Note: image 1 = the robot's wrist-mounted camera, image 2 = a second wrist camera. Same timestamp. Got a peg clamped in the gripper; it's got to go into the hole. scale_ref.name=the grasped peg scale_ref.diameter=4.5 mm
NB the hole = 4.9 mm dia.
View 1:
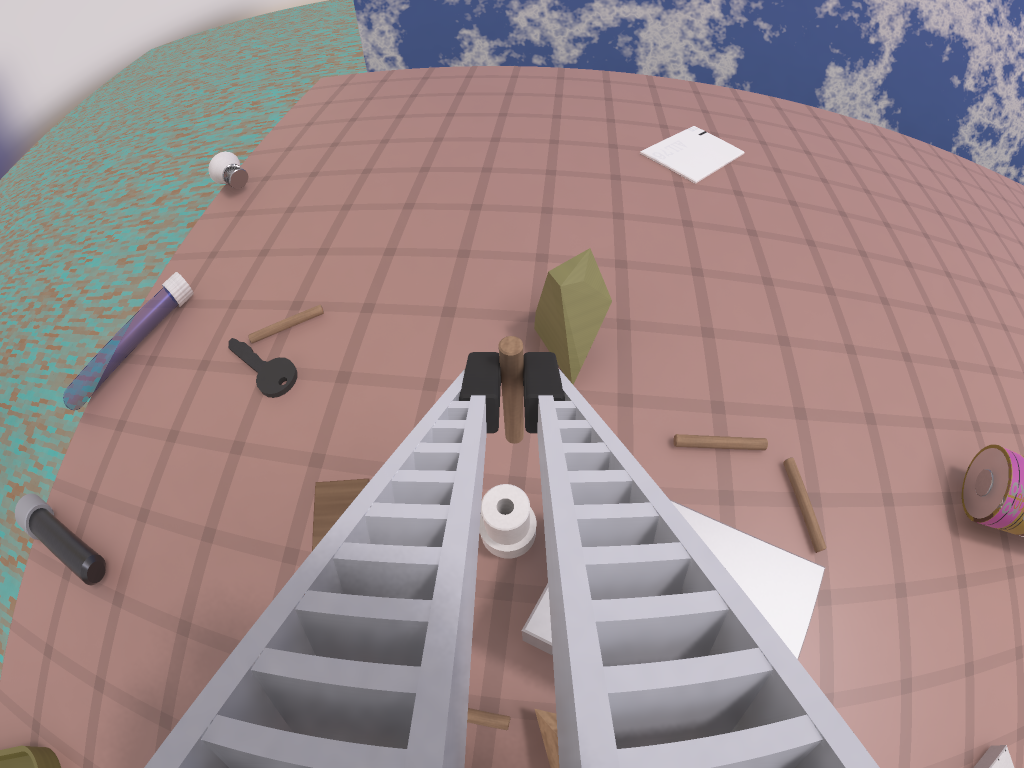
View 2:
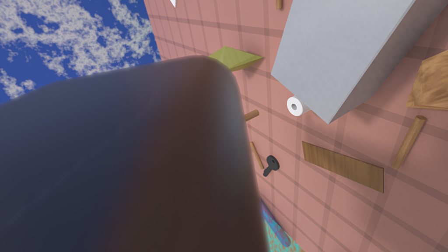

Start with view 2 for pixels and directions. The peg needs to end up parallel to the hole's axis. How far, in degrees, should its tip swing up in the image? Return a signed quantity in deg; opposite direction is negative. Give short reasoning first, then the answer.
Tip at [257, 112]
10 mm back along its center line: [245, 118]
If it were straight, that would be at [245, 118]
The difference has a component of 0.1 px up in the image
At about 1.54 px/mm, that's 0.1 / 1.54 = 0.1 mm
Its rear end leans asin(0.1 / 10) = 1° that way, so its tip points down in the image
Final answer: 1
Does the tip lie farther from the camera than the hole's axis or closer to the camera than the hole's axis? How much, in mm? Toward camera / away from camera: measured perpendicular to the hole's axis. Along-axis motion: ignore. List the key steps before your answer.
View 2: tip at [257, 112], hole at [294, 106]
View 1: tip at [514, 436], hole at [505, 506]
Let g be the gap along the axis, d the offset away from view 2's camera, and s the offset downward in view 2
s ≈ -8.0 mm
In view 2 it looks 22.1 mm out along the axis: 0.76 g + 0.65 d + 0.02 s = 22.1
In view 1 it looks 16.7 mm out along the axis: 0.33 g + 0.85 d - 0.41 s = 16.7
Solving: g = 23.6 mm, d = 6.6 mm
Final answer: farther, 6.6 mm
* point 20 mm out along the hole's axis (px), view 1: [502, 479]
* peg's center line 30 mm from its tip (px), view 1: [511, 364]
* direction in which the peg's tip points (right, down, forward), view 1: [0.02, 0.55, 0.84]
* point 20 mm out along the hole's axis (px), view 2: [272, 118]
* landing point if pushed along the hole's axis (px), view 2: [283, 99]
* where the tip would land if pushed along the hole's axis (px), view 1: [516, 473]
